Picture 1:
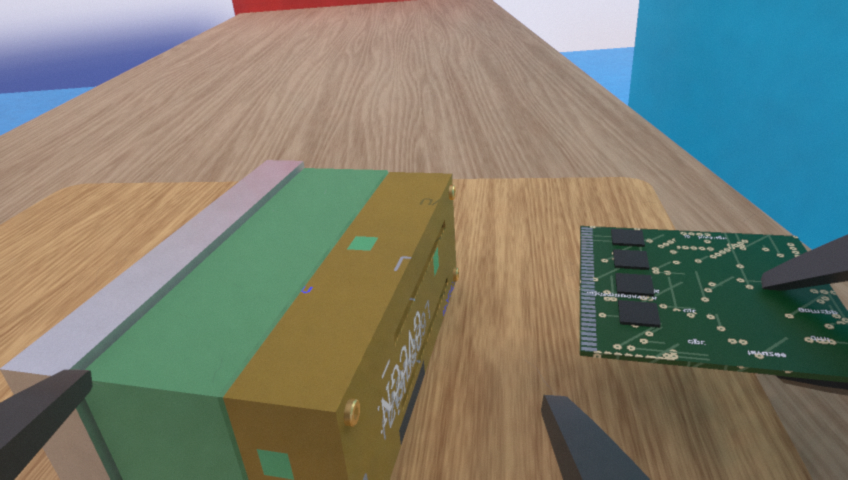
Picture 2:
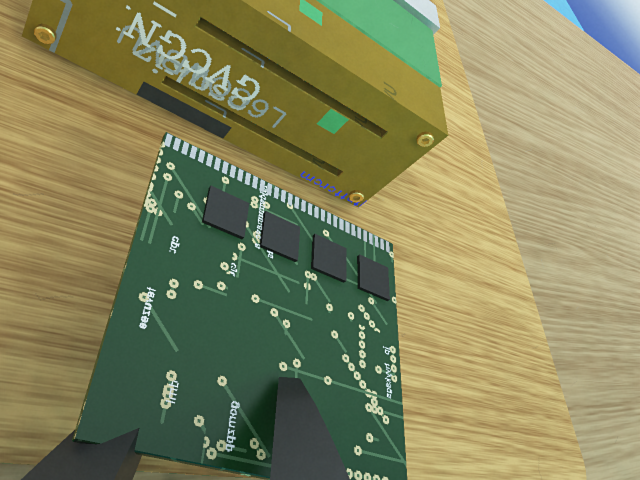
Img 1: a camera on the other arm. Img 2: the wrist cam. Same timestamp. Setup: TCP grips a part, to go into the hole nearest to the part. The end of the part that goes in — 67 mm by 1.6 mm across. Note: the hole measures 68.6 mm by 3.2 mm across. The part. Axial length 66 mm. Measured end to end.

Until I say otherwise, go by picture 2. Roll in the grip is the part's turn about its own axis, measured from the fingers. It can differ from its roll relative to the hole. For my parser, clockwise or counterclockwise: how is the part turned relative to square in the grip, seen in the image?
clockwise
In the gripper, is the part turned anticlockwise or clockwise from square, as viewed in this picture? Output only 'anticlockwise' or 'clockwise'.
clockwise
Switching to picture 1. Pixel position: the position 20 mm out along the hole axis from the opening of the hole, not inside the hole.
(486, 277)
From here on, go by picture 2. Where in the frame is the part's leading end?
(290, 195)
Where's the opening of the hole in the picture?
(300, 84)
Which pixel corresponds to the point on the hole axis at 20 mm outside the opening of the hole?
(296, 128)
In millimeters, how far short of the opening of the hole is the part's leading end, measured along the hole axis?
47.8 mm
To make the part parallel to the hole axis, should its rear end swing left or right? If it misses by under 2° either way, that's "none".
none
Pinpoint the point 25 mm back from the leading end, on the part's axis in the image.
(283, 279)
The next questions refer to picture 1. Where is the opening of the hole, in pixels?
(423, 272)
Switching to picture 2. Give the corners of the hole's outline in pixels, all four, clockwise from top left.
(200, 17), (387, 132), (381, 137), (195, 26)
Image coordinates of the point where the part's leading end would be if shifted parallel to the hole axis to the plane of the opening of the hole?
(299, 76)
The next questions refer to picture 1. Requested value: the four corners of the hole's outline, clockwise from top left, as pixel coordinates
(444, 219), (445, 227), (395, 345), (394, 335)
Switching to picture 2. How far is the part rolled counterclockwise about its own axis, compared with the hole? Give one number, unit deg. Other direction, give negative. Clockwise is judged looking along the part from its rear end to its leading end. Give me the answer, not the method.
0
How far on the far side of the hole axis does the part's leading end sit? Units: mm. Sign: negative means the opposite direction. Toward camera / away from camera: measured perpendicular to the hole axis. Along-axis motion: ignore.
-2.8
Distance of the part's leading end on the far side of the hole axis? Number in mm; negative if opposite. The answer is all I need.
-2.8
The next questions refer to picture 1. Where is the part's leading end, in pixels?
(579, 279)
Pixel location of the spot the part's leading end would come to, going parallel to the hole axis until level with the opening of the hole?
(422, 269)
